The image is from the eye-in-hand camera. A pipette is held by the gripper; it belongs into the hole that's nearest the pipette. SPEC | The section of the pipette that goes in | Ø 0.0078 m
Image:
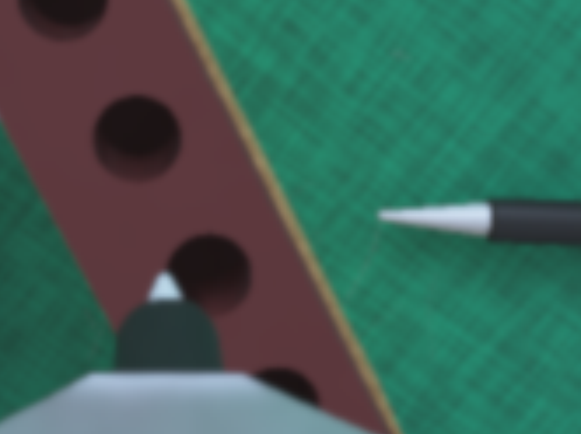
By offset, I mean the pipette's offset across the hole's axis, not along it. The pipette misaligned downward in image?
Yes
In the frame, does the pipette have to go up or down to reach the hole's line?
It has to go up in the frame.
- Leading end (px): (164, 280)
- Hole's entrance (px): (137, 139)
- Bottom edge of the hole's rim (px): (137, 183)
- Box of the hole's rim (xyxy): [92, 94, 182, 183]
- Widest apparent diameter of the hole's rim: 90 px
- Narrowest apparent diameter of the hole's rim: 88 px
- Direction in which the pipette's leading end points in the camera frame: [0.00, -0.23, 0.97]
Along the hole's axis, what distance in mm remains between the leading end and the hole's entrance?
Can't tell exactly when looking along the axis: roughly 62 to 89 mm. A look from the side would help.
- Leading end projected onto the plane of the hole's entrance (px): (158, 165)
